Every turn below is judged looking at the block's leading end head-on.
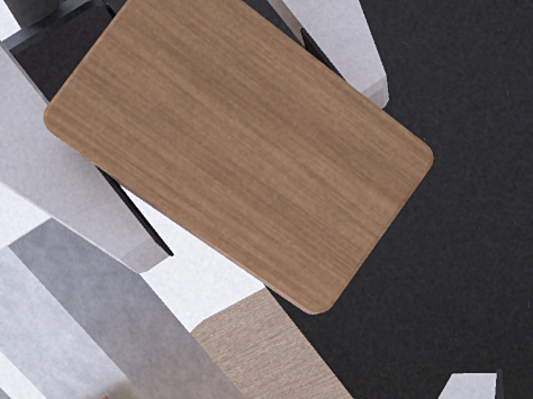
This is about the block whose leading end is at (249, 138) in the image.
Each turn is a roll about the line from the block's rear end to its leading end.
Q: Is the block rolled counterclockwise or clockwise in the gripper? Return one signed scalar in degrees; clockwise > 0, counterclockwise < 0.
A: -18.0
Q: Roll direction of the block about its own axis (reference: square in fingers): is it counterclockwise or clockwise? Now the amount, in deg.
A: Counterclockwise, 18.0°
